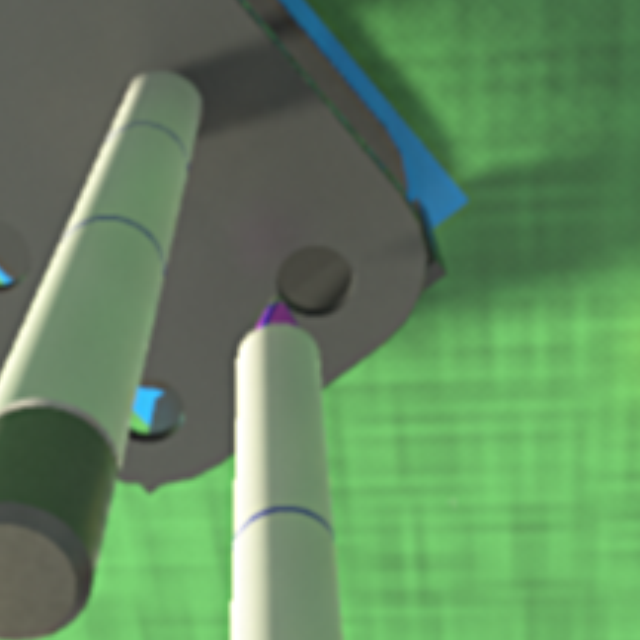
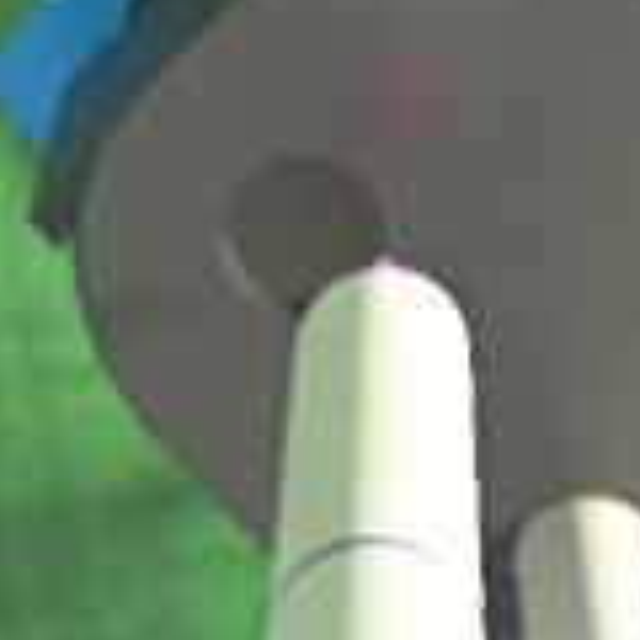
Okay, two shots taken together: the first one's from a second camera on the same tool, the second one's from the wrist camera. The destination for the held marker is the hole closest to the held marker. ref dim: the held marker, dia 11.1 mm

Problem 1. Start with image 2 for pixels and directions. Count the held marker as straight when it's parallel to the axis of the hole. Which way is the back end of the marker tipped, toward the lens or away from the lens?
Toward the lens
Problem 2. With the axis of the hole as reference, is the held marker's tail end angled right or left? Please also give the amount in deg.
Left, 1°
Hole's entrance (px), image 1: (315,281)
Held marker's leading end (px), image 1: (277,298)
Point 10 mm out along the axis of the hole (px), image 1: (316,308)
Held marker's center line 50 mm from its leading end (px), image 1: (283,501)
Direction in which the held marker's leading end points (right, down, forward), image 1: [-0.03, -0.46, 0.89]
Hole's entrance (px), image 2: (303,239)
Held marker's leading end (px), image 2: (383,265)
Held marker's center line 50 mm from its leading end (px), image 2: (375,567)
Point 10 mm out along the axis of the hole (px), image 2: (300,294)
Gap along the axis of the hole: 5.6 mm
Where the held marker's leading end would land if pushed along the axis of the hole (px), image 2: (382,234)
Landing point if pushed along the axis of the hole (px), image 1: (277,283)
